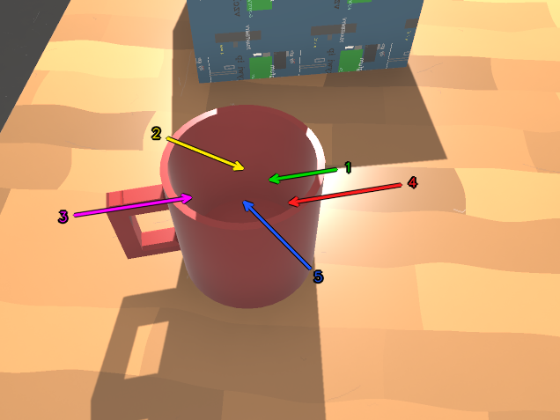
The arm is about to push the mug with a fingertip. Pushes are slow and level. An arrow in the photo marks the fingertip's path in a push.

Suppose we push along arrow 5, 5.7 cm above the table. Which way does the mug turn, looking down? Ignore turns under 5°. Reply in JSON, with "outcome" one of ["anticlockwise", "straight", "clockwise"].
{"outcome": "straight"}
